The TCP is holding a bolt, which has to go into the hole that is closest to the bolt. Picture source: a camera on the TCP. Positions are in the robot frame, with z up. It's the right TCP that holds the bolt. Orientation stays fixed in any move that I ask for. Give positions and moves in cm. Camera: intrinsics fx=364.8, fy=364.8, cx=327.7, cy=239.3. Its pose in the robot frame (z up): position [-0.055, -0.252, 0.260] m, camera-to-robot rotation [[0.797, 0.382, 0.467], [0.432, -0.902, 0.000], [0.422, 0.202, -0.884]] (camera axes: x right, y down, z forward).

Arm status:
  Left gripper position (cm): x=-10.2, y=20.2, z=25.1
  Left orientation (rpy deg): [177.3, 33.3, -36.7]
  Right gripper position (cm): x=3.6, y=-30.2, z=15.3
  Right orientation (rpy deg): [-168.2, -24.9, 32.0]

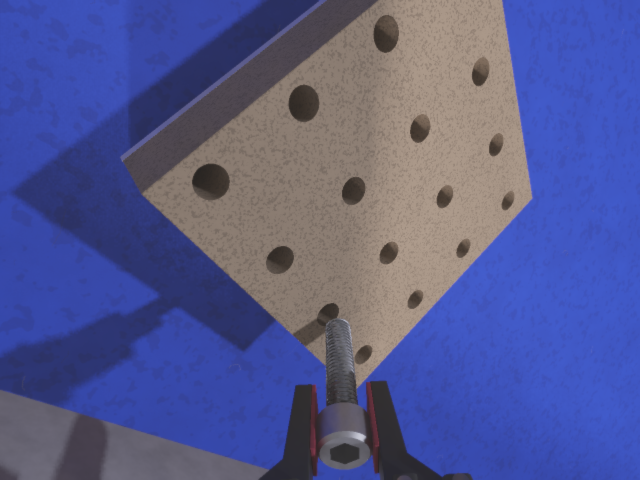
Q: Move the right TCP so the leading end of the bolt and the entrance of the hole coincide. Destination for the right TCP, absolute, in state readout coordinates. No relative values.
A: x=3.3, y=-30.0, z=14.5
